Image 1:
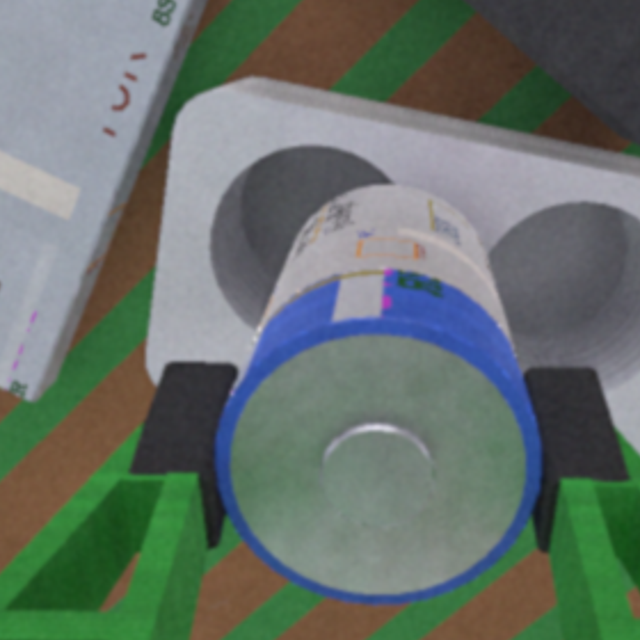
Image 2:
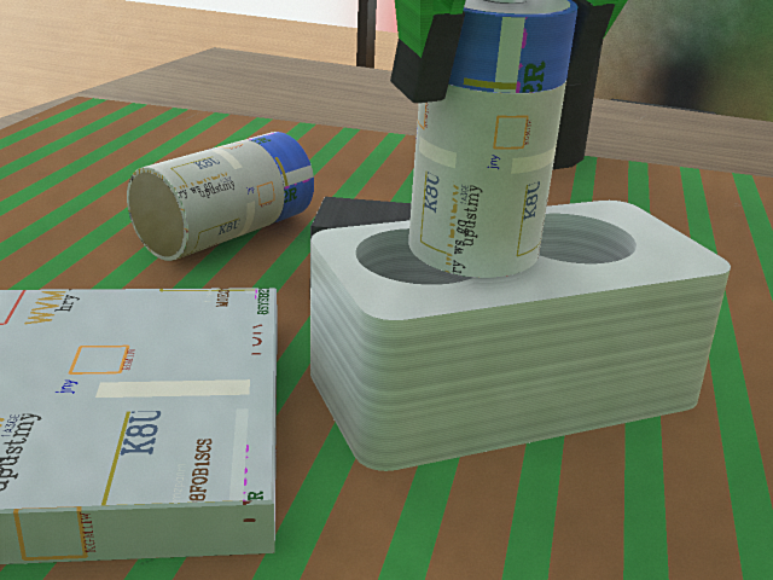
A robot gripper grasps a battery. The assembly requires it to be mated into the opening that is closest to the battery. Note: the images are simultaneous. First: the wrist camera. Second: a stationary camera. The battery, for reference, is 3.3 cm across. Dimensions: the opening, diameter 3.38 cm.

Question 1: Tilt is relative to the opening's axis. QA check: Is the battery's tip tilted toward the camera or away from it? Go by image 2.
The tip is tilted 3° away from the camera.
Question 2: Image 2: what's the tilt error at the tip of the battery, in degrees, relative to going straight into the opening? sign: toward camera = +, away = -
-3°
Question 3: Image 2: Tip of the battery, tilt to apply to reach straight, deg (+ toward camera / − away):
3°
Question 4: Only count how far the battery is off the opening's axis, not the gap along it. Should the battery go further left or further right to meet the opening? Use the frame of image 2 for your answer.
left
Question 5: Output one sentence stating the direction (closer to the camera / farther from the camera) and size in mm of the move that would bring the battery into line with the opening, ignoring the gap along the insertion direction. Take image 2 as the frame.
Move it 3.2 mm closer to the camera.
